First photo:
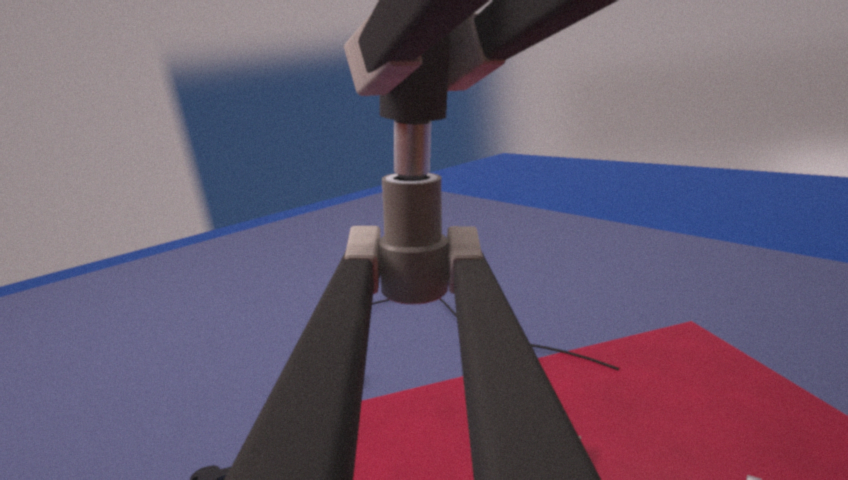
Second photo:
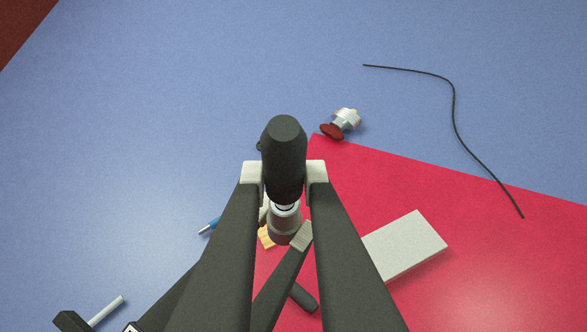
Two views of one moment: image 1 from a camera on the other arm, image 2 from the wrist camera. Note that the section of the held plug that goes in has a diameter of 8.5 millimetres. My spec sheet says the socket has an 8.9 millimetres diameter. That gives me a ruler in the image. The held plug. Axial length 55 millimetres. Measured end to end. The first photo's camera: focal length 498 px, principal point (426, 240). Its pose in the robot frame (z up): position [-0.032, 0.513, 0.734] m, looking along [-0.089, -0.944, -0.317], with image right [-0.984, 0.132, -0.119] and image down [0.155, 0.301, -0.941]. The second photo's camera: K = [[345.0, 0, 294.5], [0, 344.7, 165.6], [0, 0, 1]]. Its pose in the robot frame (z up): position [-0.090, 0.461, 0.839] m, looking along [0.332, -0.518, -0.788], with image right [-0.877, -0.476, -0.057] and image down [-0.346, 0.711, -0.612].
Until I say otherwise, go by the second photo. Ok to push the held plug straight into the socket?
No. Swing the held plug's tail end 6° away from the camera, pivoting on its tip. Then guide it straight in.
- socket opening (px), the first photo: (411, 177)
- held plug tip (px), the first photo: (411, 176)
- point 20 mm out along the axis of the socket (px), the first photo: (409, 89)
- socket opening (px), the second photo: (284, 202)
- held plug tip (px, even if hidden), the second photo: (284, 201)
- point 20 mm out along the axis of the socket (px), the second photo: (284, 177)
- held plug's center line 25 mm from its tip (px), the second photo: (284, 175)
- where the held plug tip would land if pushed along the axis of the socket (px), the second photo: (284, 202)
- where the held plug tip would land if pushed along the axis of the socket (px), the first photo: (411, 177)
